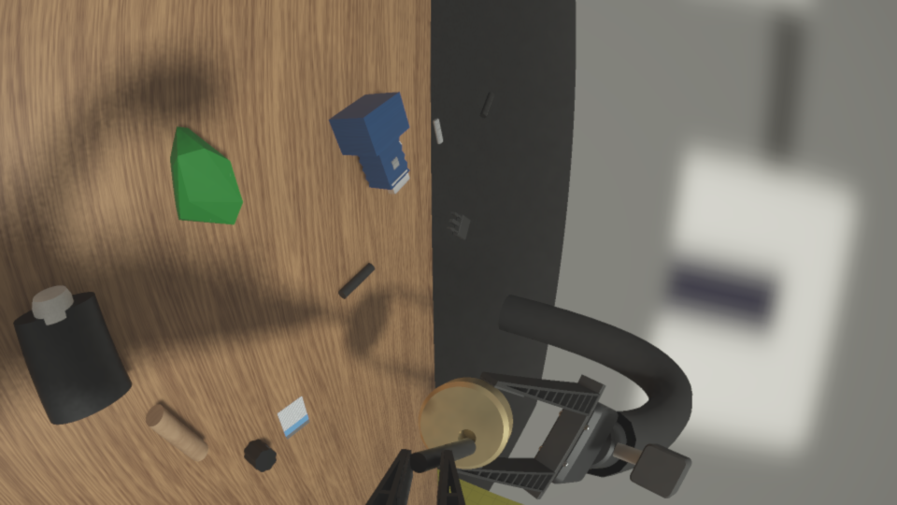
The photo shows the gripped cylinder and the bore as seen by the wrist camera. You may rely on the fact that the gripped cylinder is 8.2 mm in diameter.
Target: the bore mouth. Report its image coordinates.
(466, 438)

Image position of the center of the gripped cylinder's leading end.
(467, 446)

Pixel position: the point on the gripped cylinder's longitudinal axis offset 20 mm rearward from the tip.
(444, 454)

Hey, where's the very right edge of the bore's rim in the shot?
(476, 438)

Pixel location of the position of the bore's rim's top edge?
(466, 429)

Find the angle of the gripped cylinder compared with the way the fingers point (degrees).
35

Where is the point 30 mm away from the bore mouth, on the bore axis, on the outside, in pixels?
(449, 458)

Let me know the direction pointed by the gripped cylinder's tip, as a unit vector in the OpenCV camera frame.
[0.51, 0.28, 0.81]

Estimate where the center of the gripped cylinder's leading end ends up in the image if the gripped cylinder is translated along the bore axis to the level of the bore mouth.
(479, 432)

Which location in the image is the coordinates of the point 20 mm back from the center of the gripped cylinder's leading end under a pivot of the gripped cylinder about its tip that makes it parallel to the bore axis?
(455, 462)

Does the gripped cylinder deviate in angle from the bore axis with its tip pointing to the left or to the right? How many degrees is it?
13° right

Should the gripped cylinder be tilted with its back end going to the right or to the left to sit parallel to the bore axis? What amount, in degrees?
13° right

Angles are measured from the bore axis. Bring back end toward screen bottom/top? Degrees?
Toward screen bottom, 8°

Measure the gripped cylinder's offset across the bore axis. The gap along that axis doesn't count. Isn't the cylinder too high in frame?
Yes
